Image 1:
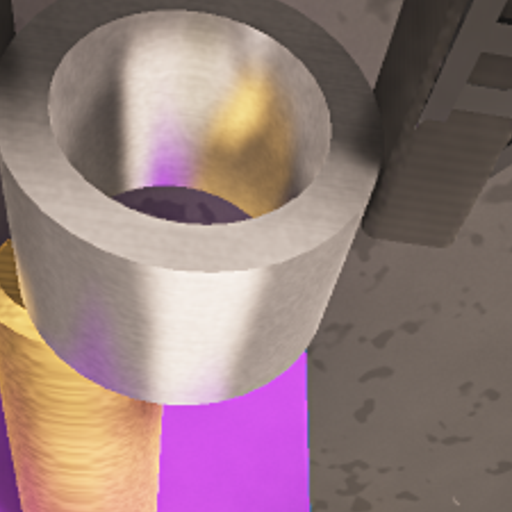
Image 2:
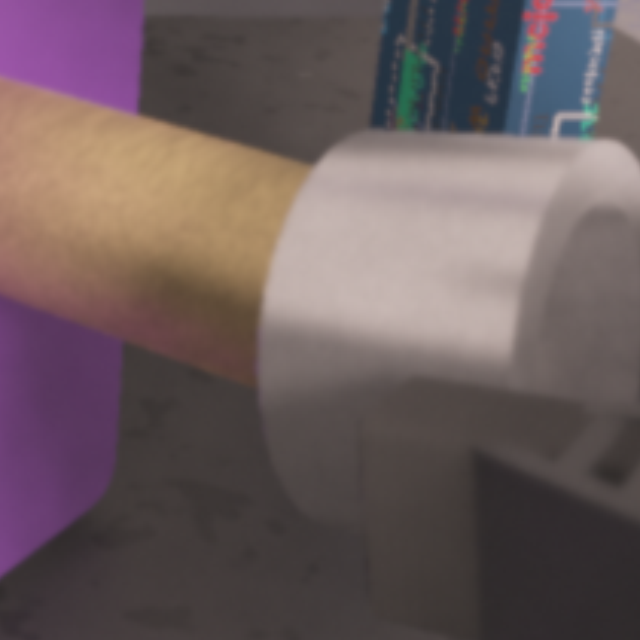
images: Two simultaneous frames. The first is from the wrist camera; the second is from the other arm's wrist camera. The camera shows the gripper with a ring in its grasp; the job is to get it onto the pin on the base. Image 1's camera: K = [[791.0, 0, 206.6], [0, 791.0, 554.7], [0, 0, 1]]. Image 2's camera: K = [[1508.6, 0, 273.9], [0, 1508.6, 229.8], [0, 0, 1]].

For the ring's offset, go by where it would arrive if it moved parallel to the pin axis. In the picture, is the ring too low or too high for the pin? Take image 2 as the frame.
It's too low in the picture.

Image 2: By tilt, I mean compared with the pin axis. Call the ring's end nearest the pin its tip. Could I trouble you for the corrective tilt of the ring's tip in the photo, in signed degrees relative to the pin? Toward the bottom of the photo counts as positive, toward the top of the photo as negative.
-10°

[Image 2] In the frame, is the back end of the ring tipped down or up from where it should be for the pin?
up

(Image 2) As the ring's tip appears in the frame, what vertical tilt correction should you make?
Tip tilted up

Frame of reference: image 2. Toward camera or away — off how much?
12.7 mm toward the camera.

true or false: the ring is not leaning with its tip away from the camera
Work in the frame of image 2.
false

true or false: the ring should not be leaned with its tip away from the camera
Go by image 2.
true
